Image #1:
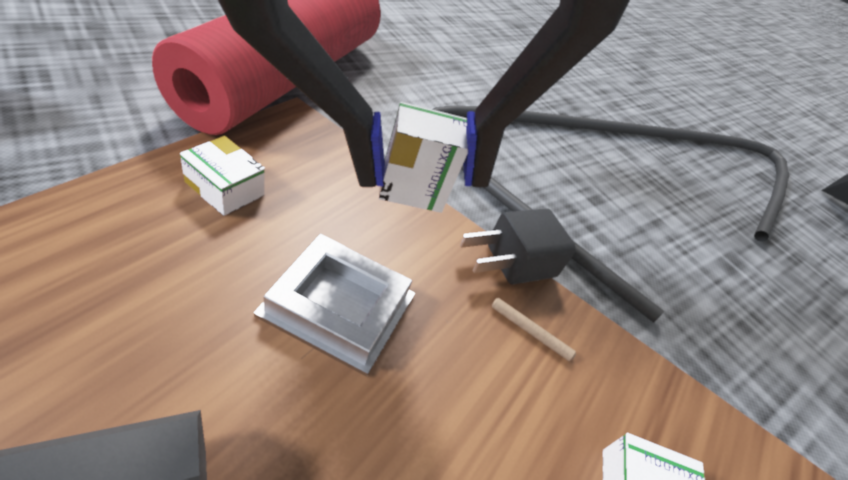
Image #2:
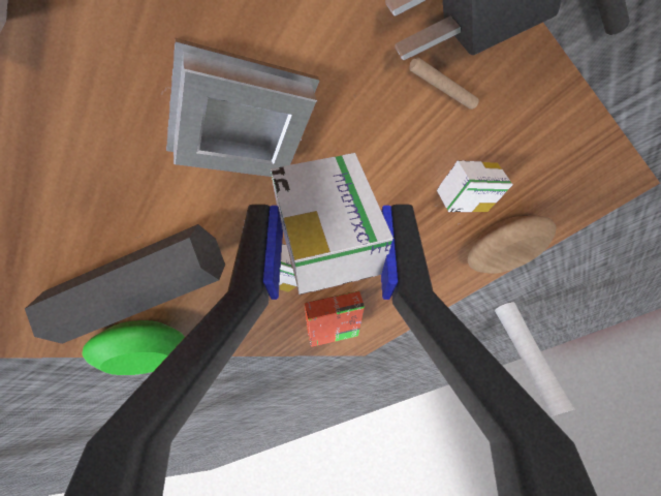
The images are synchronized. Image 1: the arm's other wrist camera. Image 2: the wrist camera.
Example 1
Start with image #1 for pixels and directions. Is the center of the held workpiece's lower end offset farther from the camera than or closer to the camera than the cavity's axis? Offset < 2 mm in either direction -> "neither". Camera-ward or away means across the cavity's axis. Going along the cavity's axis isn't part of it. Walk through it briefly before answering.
Image #1: leading end at (411, 190), cavity at (342, 287)
Image #2: leading end at (314, 182), cavity at (243, 134)
Let g be the gap along the axis, d the offset away from image #1's camera, and s the offset to the right in image #1
s ≈ 13.4 mm
In image #1 it looks 31.7 mm out along the axis: 0.6 g + 0.8 d - 0.06 s = 31.7
In image #2 it looks 12.3 mm out along the axis: 0.62 g - 0.78 d + 0.04 s = 12.3
Solving: g = 36.1 mm, d = 13.6 mm
So: farther

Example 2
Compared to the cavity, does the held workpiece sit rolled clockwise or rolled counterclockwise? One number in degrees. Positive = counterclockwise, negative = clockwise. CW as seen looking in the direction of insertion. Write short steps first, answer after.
Across its leading end, its midline runs from (380, 183) to (441, 196)
Matched to the cavity, that would run from (383, 175) to (439, 204)
So it's rolled about 23° counterclockwise
So: +23
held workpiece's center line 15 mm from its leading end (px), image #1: (424, 150)
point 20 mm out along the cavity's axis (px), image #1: (350, 247)
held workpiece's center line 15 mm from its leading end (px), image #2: (331, 234)
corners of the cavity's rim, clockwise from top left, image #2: (208, 99), (288, 116), (272, 162), (199, 151)
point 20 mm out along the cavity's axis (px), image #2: (251, 180)
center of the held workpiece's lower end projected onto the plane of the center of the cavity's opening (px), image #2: (287, 91)
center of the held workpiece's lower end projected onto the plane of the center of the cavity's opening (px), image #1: (388, 266)

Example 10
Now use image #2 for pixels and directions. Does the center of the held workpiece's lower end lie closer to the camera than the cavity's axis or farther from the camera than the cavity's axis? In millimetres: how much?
11.4 mm closer

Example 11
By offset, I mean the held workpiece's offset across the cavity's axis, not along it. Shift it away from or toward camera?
Away
